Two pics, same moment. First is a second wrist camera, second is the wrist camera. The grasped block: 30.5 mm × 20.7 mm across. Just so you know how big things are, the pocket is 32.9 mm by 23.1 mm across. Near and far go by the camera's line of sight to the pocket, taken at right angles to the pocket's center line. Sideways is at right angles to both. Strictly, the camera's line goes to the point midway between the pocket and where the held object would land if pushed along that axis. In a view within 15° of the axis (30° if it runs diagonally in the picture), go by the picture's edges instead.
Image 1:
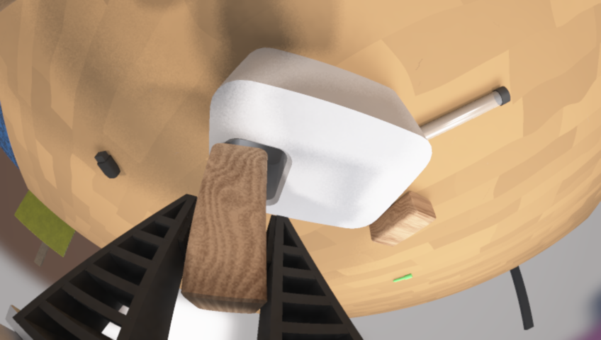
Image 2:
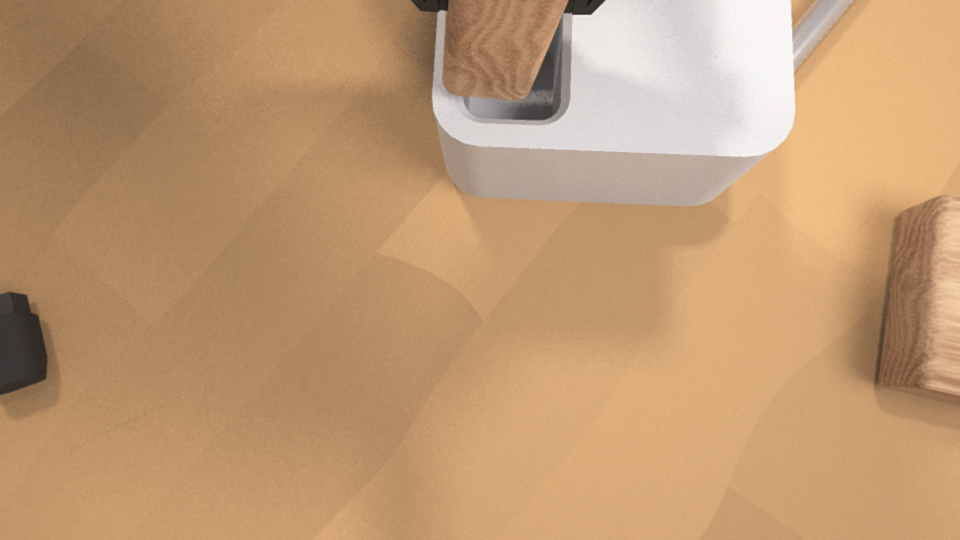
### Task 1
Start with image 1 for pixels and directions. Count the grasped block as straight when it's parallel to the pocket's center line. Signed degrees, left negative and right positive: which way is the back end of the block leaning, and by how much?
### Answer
+7.5°
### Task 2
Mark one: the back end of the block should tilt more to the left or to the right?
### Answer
left
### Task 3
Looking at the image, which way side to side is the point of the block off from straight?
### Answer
Left
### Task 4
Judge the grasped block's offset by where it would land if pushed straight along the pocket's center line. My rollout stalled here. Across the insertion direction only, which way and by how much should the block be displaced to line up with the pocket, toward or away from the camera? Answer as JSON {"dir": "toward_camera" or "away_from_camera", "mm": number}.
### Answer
{"dir": "away_from_camera", "mm": 1.4}
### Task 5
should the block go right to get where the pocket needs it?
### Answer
yes
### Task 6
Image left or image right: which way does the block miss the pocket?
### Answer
Image left
